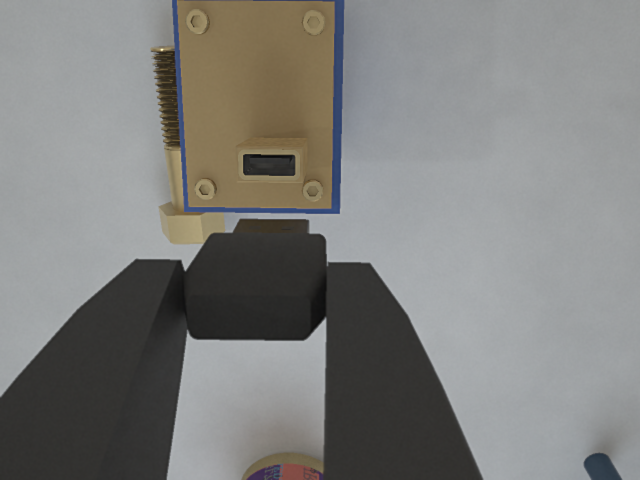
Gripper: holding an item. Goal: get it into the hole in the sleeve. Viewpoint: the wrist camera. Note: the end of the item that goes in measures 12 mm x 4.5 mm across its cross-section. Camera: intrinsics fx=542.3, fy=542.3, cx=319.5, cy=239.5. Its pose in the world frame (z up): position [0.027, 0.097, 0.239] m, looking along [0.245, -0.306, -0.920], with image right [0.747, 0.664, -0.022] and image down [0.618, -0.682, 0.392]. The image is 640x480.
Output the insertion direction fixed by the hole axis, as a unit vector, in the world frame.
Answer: [0.09, -0.10, -0.99]

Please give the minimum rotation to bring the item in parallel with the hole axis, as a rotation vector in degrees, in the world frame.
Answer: [-1, -2, 0]

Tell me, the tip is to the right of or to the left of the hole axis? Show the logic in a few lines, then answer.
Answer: Tip at (274, 231), hole at (269, 165)
Gap along the axis ≈ 40.2 mm
Pushed straight in, it lands at (291, 189)
Its miss has a component of 21.6 px to the right
Scale that way ≈ 4.13 px/mm
Offset = 21.6 / 4.13 = 5.2 mm
Answer: Right

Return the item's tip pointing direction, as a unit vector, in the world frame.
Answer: [0.05, -0.08, -1.00]

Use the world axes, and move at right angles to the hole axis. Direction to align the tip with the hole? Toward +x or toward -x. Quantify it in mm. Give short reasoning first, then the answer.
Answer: Move to the right ≈ -5.2 mm, along [0.75, 0.67, 0.00]
Move toward the bottom of the picture ≈ -5.9 mm, along [0.66, -0.74, 0.13]
x: -5.2 × 0.75 + -5.9 × 0.66 = -7.8 mm
Answer: 7.8 mm -x

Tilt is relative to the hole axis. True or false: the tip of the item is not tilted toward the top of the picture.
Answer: False

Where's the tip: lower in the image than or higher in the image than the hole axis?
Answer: Lower

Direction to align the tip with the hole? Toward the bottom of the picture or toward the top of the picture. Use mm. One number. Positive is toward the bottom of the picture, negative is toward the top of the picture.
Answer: -5.9

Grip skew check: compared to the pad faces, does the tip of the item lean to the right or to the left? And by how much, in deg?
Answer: 1° left

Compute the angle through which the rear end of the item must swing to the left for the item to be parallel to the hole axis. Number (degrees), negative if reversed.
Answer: +1
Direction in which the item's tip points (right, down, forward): [0.01, -0.31, 0.95]
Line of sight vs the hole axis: 10°
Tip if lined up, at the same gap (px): (242, 196)
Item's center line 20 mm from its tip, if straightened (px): (259, 268)
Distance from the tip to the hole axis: 7.9 mm
